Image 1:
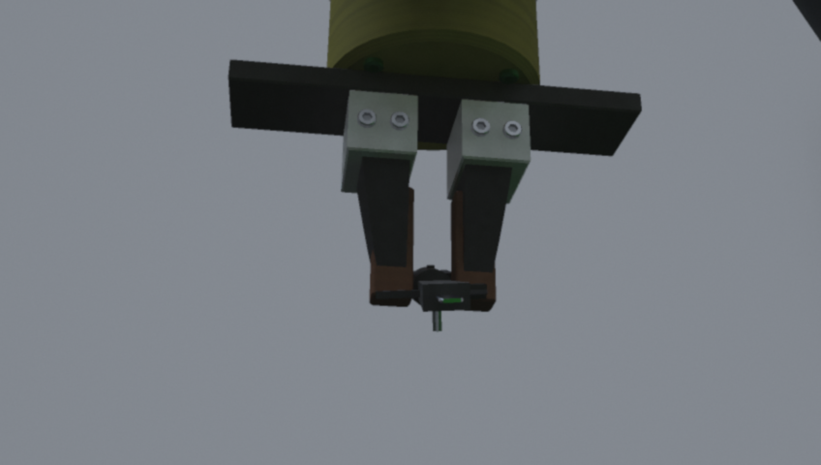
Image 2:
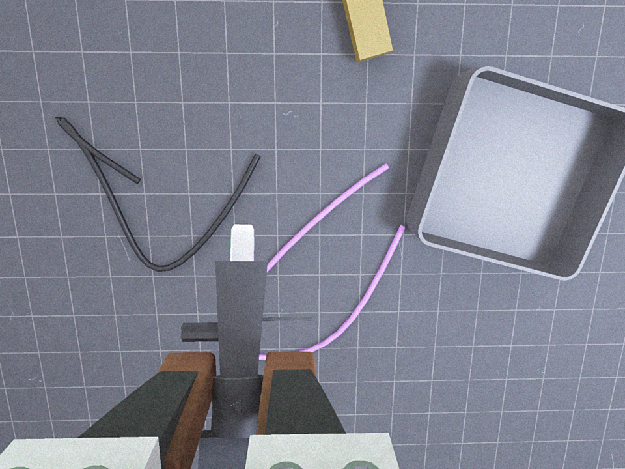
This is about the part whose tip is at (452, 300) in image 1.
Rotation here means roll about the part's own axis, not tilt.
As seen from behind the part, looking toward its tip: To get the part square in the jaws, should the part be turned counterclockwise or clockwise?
counterclockwise

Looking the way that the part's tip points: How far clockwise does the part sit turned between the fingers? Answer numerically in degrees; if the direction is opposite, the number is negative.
5

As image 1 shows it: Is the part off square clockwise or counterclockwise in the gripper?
counterclockwise

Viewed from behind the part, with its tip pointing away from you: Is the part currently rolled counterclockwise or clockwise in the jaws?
clockwise
